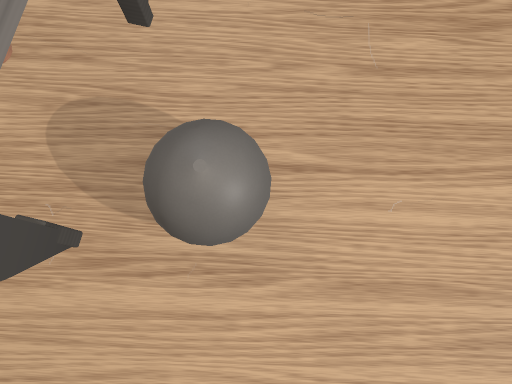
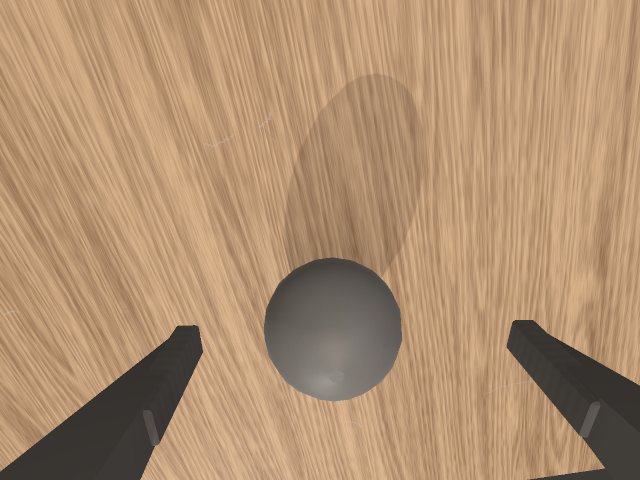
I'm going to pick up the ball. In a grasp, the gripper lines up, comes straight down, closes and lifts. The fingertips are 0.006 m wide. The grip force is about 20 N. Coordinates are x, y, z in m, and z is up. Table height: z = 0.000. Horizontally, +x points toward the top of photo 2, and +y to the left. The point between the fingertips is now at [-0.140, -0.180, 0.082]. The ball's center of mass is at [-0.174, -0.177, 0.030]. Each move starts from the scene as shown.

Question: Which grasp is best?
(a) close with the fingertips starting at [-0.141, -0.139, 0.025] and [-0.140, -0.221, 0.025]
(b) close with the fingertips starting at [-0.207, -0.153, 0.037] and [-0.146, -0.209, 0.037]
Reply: (b)

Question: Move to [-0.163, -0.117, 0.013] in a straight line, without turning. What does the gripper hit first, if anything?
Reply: The ball
